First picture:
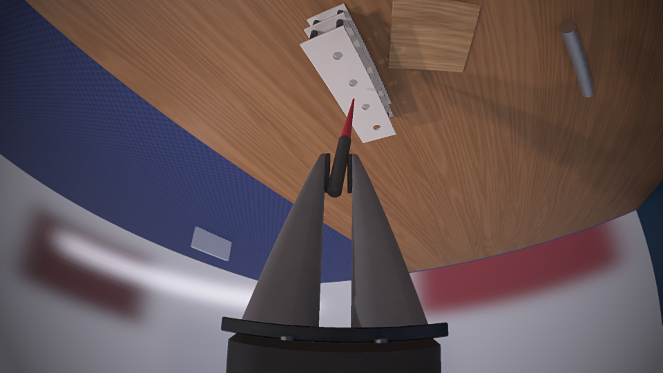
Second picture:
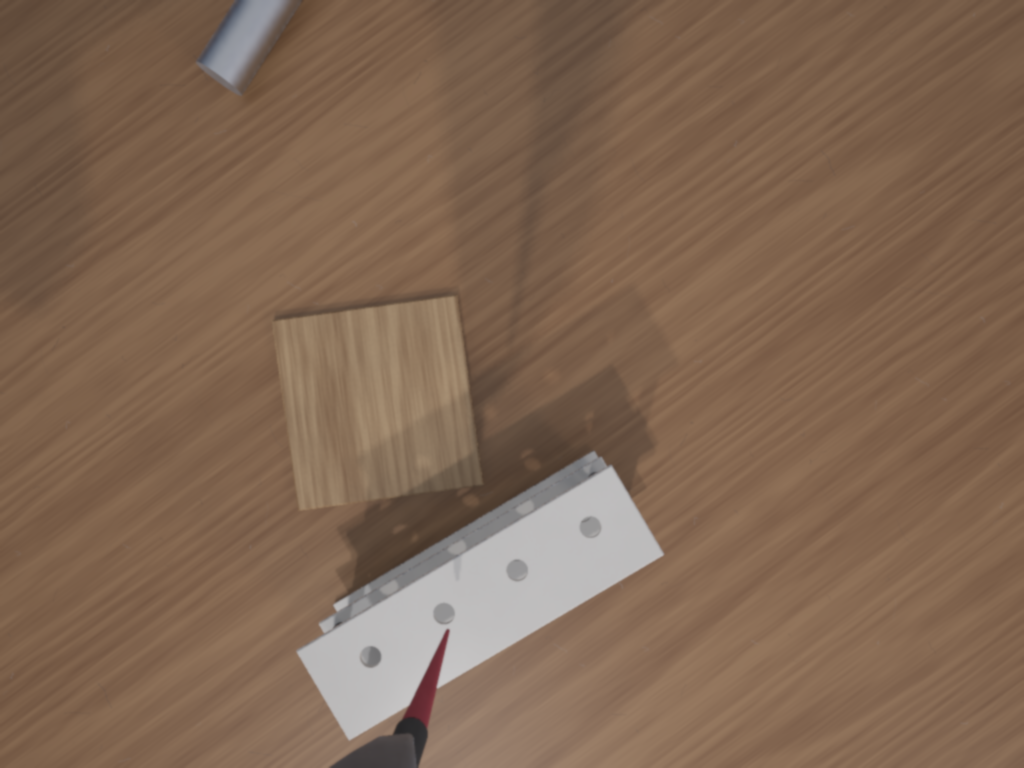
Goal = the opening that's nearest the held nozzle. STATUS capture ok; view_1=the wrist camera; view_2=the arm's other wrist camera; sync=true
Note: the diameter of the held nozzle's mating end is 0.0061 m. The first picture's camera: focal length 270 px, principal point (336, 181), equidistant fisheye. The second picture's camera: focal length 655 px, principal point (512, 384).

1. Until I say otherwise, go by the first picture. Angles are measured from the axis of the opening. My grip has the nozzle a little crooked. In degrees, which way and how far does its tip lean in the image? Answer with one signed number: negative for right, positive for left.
-8°
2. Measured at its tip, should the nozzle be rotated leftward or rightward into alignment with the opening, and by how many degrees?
Leftward, 8°
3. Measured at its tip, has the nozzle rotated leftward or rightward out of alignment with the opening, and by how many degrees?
Rightward, 8°
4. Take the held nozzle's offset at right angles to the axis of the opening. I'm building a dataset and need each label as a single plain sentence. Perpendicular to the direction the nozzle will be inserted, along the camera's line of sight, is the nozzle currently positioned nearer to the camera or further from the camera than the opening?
It is positioned further from the camera.
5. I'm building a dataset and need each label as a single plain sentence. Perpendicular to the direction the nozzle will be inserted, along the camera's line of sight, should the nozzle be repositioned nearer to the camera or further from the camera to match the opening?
It should be repositioned nearer to the camera.
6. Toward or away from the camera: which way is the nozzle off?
Away from the camera
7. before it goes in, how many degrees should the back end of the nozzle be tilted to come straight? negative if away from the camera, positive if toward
-6°
